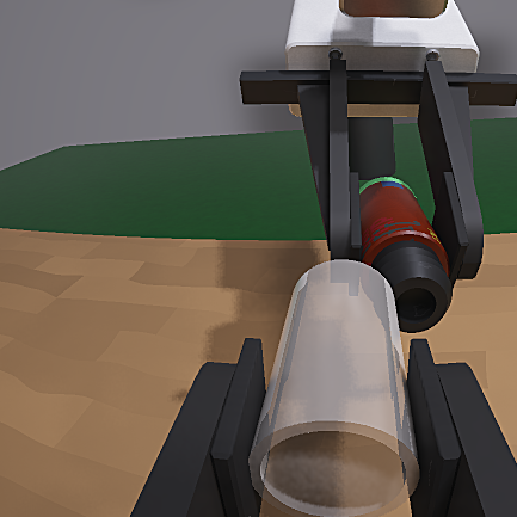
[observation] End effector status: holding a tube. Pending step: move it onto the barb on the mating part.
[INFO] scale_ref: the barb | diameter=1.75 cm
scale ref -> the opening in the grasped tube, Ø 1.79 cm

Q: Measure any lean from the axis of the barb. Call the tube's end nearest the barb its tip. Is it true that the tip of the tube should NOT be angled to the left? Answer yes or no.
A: no
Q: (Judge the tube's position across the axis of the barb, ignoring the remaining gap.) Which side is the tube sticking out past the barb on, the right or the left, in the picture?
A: left
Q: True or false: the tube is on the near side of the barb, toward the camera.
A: True
